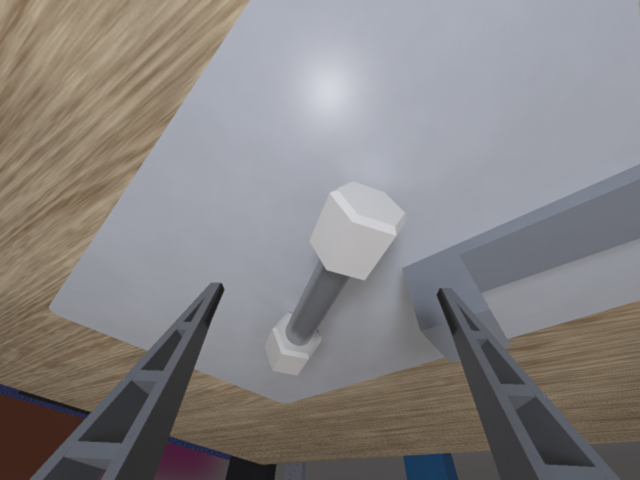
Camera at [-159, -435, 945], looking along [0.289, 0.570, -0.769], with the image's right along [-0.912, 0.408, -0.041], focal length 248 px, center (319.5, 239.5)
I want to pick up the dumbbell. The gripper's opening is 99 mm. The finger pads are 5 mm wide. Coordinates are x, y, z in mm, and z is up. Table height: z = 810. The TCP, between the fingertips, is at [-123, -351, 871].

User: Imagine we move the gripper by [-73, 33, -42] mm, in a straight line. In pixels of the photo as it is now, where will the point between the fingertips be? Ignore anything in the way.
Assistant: [466, 236]

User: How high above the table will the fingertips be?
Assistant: 19 mm

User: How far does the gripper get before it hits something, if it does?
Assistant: About 55 mm
